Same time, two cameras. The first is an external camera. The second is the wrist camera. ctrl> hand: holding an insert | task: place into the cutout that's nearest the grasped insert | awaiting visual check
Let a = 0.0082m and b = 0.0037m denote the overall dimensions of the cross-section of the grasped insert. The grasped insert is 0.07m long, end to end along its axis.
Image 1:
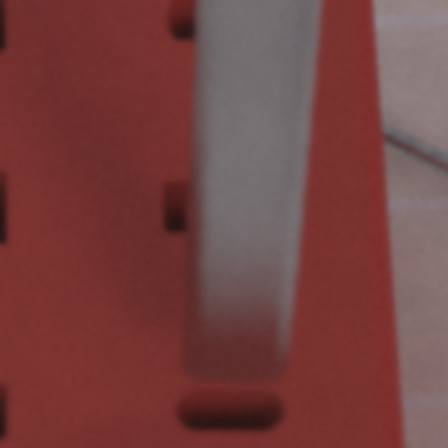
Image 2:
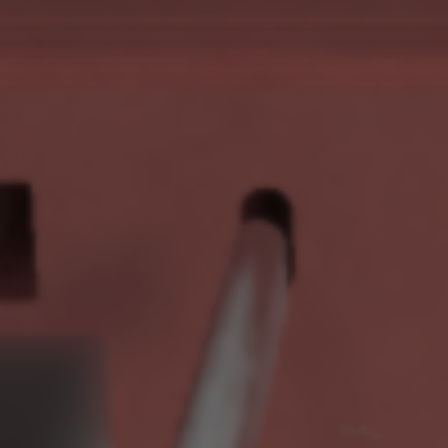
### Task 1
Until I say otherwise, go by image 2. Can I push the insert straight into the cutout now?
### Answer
Yes. It's lined up and straight, so push it straight in.
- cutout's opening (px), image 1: (230, 410)
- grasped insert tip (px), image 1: (234, 362)
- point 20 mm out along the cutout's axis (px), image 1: (240, 258)
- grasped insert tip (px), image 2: (259, 275)
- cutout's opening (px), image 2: (267, 241)
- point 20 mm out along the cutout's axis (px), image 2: (239, 353)
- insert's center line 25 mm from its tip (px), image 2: (220, 430)
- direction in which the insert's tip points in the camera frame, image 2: [0.00, -0.28, 0.96]
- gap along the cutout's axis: 6.6 mm
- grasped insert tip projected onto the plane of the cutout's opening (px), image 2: (268, 241)
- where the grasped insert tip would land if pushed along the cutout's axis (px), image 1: (231, 410)
